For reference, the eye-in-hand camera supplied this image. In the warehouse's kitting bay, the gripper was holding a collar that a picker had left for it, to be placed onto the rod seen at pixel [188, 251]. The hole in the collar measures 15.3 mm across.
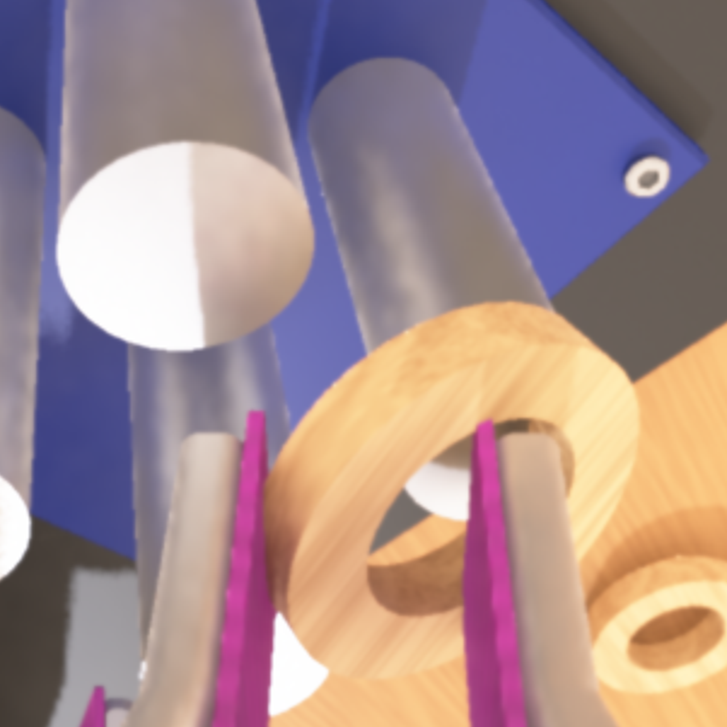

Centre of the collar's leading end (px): [432, 471]
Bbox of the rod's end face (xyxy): [58, 142, 313, 348]
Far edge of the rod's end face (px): [215, 344]
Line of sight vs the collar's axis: 54°
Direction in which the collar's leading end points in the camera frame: [-0.51, -0.50, 0.70]
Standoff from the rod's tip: 4.9 mm
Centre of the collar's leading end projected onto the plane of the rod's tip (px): [415, 417]
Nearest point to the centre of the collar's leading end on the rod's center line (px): [194, 304]

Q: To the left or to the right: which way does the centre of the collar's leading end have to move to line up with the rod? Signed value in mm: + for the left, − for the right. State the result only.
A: 11.5

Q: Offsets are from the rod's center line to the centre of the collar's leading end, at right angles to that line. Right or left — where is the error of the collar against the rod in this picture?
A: Right

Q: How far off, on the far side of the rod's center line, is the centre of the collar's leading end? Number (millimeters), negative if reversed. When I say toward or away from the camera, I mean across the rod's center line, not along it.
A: 17.4

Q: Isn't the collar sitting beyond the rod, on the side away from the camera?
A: Yes

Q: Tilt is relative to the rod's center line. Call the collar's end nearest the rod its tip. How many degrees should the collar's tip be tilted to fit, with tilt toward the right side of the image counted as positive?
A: 20°

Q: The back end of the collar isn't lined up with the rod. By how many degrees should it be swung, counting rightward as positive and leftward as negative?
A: -20°
